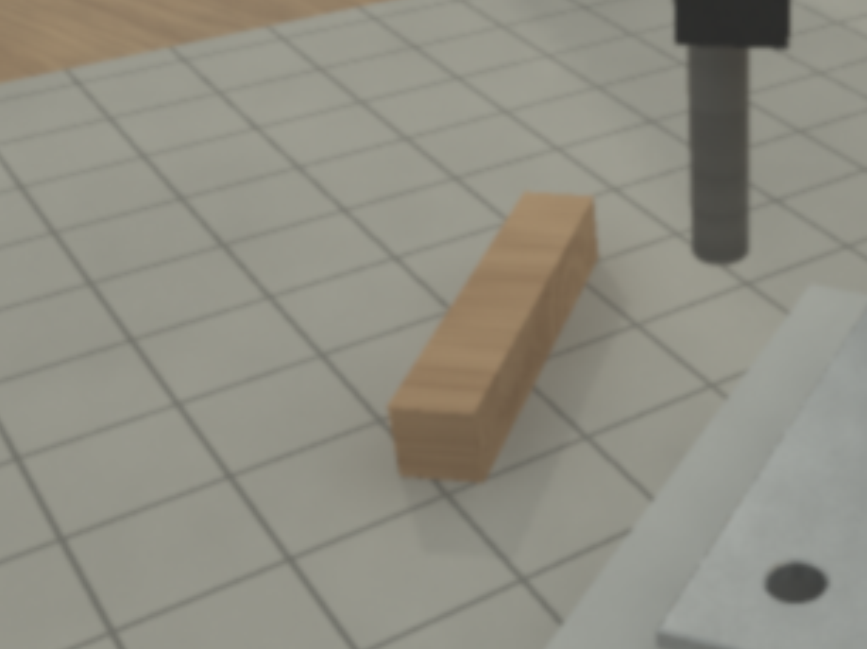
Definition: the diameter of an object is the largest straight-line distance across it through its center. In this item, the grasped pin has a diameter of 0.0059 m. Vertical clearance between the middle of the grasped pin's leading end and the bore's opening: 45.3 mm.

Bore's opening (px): [796, 580]
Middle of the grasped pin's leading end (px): [720, 249]
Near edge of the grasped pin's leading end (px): [720, 265]
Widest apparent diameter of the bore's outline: 61 px
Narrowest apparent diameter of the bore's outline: 41 px
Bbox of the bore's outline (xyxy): [765, 560, 826, 601]
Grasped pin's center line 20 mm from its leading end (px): [718, 71]
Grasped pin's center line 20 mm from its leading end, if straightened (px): [714, 66]
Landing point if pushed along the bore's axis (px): [732, 584]

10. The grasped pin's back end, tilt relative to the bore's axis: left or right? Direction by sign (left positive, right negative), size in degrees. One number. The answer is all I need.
-1.2

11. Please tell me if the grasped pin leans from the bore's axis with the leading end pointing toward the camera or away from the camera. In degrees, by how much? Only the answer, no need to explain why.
Away, 3.2°

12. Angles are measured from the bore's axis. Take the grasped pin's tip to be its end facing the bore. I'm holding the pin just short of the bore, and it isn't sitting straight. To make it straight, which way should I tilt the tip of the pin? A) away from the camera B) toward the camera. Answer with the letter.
B
